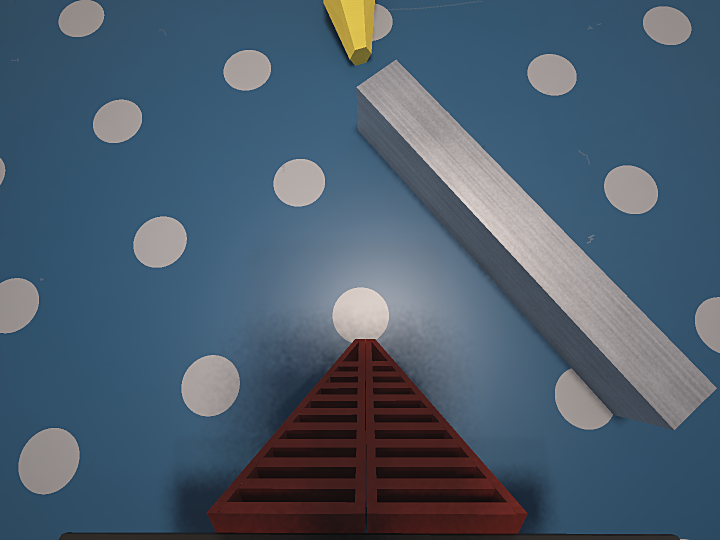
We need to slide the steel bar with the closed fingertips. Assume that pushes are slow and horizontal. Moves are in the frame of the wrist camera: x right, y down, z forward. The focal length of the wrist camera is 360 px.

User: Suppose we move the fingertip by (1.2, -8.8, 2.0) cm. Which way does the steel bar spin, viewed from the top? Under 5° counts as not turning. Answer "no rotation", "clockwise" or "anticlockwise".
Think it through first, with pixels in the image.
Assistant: The push goes from (365, 347) to (395, 107).
In the image, it goes mostly up.
The center of mass is at (503, 234). Projected to the push's height, it's at (499, 237).
The push's line passes left of the center of mass.
Pushing up, left of the center of mass, turns it clockwise.
Answer: clockwise

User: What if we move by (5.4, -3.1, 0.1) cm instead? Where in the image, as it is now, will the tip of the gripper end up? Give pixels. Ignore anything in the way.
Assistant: (528, 253)

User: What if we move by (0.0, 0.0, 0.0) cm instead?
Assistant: (365, 348)

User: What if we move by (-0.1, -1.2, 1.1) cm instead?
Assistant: (362, 307)
